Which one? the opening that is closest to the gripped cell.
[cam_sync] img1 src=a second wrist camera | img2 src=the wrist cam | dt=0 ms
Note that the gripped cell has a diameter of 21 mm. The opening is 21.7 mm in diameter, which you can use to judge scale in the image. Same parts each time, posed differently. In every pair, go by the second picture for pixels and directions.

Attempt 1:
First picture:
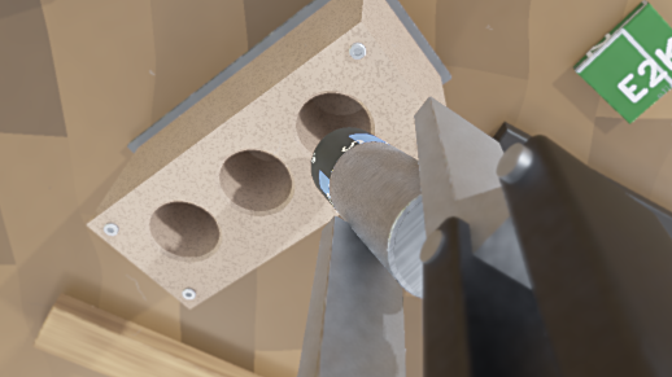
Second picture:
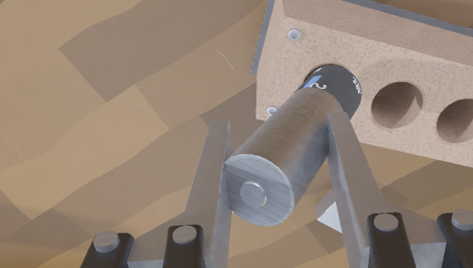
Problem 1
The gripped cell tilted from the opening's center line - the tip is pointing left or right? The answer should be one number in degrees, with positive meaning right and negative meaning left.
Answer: 22
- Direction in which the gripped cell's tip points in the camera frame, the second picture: [0.37, -0.48, 0.80]

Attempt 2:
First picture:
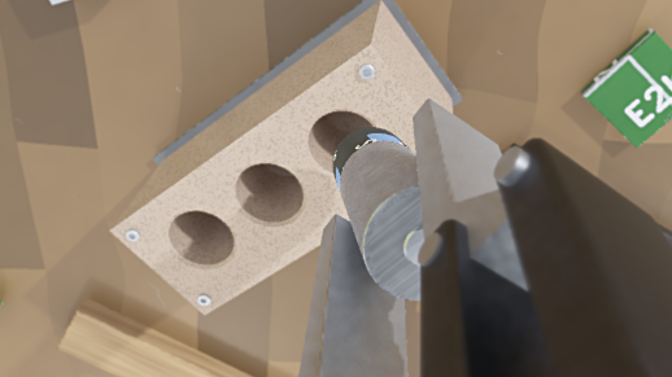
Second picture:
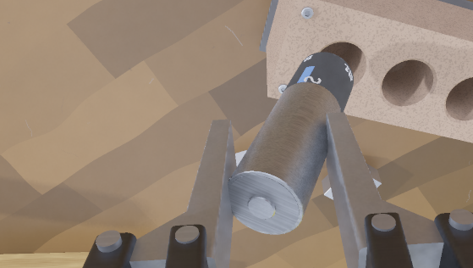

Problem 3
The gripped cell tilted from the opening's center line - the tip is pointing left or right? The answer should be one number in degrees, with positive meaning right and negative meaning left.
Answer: 19
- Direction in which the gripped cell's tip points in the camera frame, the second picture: [0.30, -0.59, 0.75]

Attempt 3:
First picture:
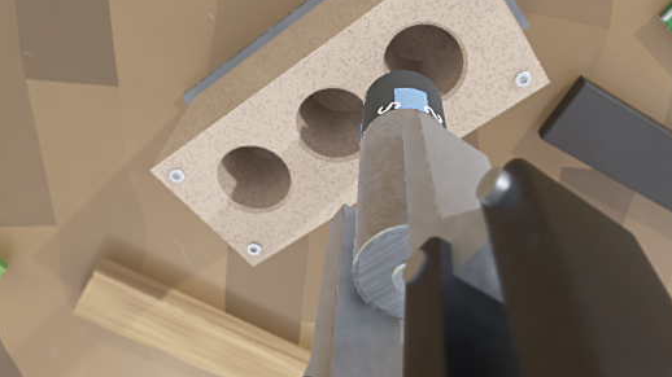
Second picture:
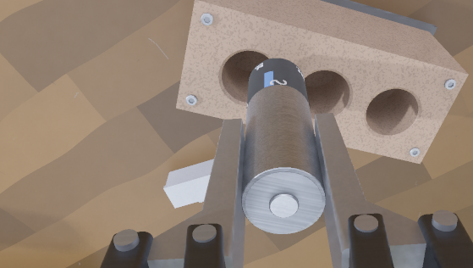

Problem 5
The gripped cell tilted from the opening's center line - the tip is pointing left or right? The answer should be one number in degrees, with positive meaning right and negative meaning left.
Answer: 0
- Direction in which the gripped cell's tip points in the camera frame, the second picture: [-0.03, -0.56, 0.83]

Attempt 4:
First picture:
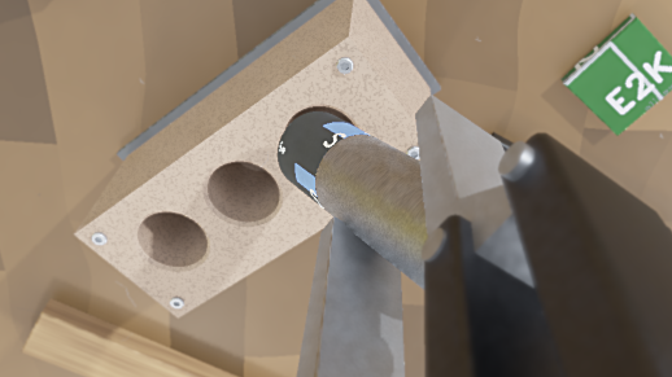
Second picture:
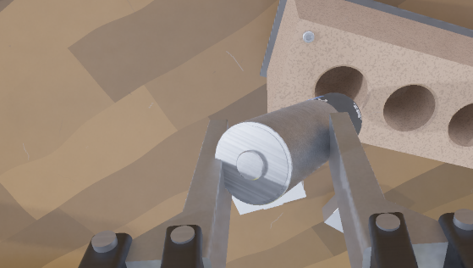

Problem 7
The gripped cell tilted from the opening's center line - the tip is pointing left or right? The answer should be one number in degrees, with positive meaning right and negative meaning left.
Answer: 18
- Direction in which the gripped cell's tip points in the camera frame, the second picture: [0.39, -0.24, 0.89]
